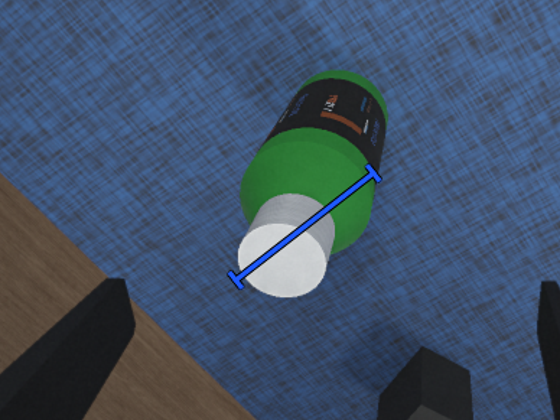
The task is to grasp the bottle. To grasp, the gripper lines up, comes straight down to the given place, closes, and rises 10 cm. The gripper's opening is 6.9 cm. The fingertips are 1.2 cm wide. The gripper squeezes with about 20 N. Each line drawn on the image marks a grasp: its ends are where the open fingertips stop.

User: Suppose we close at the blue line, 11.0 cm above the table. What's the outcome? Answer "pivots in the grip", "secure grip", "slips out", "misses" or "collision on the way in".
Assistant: secure grip
